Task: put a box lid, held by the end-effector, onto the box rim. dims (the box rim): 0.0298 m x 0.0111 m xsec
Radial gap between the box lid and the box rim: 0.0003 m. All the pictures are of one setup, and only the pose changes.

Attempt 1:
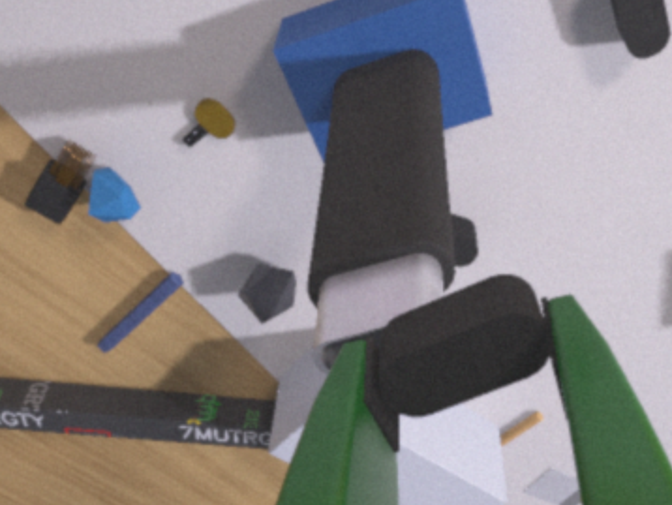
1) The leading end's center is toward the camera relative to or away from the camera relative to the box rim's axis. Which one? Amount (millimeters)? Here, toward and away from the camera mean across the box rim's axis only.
9.0 mm toward
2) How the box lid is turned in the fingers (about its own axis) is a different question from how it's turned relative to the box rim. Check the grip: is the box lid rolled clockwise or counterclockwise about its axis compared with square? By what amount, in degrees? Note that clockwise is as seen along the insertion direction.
8 degrees counterclockwise
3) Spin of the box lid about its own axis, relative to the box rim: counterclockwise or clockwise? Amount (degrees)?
7 degrees counterclockwise
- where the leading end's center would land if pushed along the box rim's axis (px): (457, 314)
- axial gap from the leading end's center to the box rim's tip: 2.9 mm

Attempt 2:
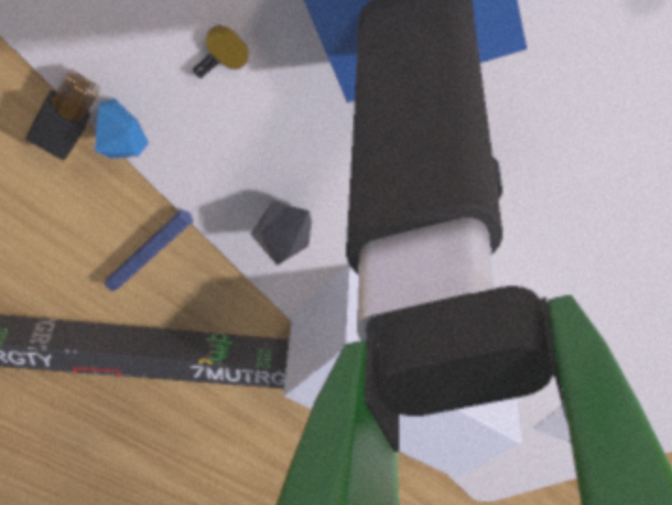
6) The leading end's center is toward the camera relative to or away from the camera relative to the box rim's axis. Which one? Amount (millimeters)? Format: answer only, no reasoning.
1.7 mm toward
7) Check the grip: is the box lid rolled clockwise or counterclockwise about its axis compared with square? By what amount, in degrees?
0 degrees
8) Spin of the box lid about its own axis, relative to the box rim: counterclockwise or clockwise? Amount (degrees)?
0 degrees
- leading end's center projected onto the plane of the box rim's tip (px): (460, 314)
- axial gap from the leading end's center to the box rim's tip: 2.0 mm

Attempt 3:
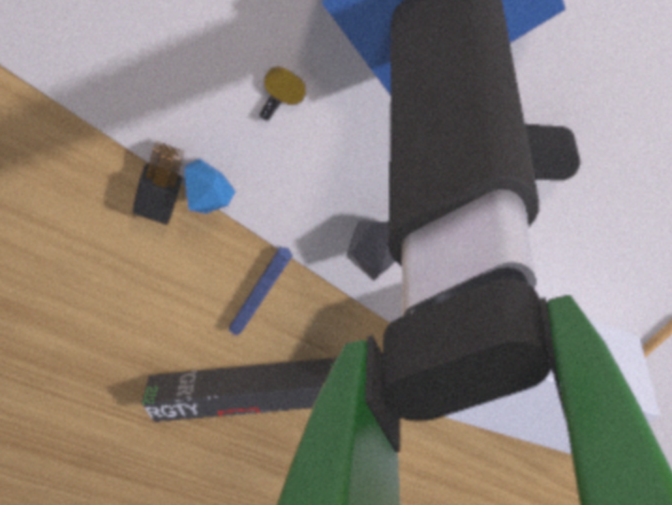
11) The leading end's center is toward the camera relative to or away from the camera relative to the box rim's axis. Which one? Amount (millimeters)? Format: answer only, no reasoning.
1.0 mm away
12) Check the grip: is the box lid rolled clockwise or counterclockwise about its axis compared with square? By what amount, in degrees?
11 degrees counterclockwise
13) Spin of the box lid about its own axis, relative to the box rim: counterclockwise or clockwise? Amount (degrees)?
5 degrees clockwise
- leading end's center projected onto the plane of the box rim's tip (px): (459, 306)
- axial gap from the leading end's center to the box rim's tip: 4.4 mm

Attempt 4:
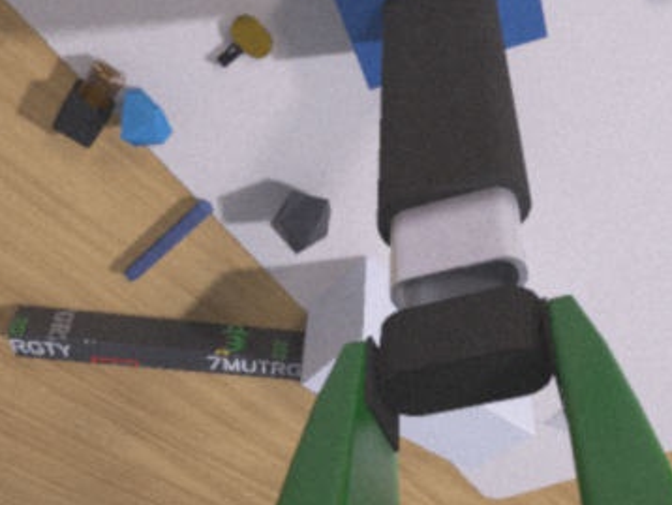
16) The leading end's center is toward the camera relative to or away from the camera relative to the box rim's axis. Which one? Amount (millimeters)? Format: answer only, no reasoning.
0.0 mm
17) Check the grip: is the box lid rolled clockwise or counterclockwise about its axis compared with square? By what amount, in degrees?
0 degrees
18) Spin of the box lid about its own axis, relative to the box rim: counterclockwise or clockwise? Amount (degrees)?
0 degrees
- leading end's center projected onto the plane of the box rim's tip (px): (458, 286)
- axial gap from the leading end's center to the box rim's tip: 10.2 mm

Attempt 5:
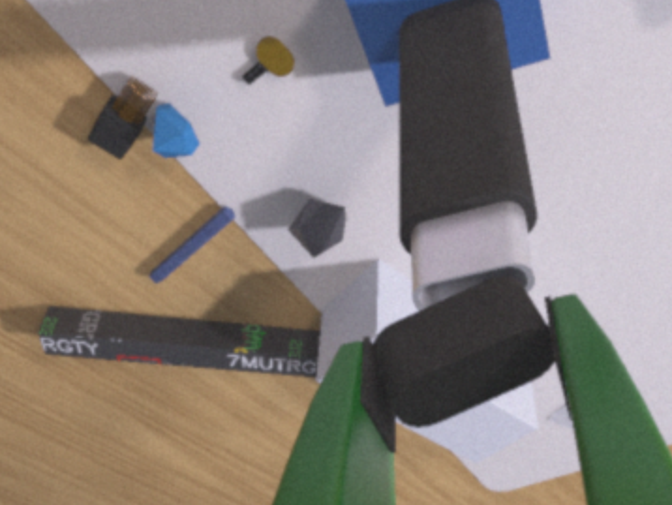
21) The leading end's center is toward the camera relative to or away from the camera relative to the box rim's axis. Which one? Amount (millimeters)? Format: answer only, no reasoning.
15.4 mm toward
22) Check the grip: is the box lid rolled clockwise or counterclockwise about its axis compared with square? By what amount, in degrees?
0 degrees
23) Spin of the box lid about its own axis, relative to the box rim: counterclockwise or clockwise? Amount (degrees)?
0 degrees
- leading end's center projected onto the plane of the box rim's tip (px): (444, 242)
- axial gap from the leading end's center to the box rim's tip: 25.2 mm

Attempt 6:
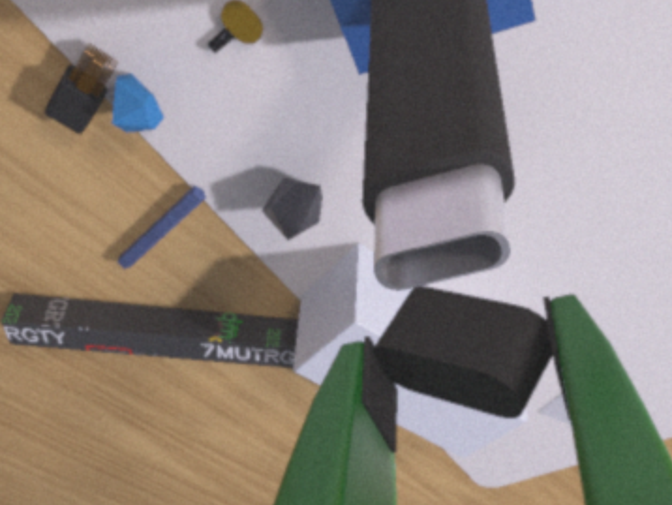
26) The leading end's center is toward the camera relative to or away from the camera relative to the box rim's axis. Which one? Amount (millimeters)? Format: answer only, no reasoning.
1.4 mm away
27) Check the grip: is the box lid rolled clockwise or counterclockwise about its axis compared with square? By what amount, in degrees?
0 degrees
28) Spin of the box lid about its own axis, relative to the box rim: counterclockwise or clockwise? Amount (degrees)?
0 degrees
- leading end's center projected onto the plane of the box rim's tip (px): (475, 263)
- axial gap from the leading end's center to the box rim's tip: 16.3 mm

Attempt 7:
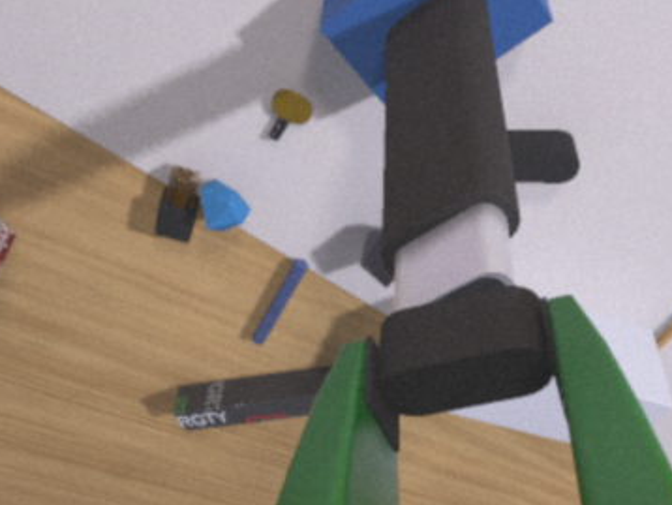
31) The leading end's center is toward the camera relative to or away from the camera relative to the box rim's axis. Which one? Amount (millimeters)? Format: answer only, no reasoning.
8.0 mm toward
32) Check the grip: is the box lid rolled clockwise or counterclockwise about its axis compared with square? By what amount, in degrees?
0 degrees
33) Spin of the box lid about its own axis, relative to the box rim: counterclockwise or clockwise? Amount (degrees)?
19 degrees clockwise
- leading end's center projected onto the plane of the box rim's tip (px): (457, 283)
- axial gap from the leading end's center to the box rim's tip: 11.2 mm

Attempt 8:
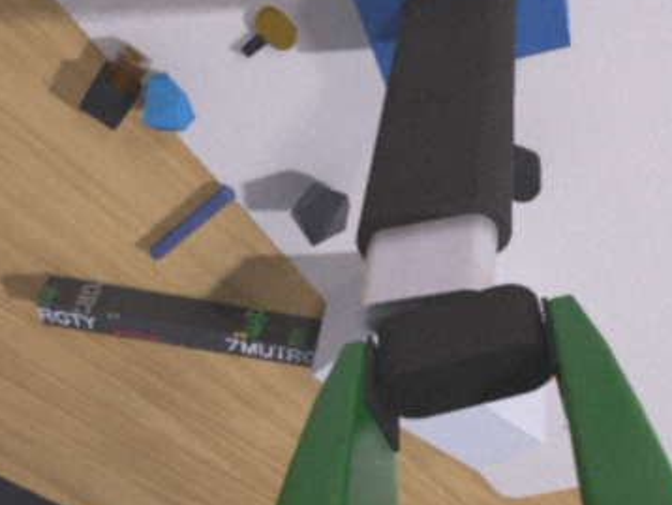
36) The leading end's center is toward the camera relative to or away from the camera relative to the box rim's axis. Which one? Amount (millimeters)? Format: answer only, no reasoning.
2.6 mm toward
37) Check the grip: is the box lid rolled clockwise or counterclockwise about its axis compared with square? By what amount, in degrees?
0 degrees
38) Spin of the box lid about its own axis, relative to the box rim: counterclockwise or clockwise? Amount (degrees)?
0 degrees
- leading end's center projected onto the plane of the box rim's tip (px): (458, 309)
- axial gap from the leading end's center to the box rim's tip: 3.6 mm
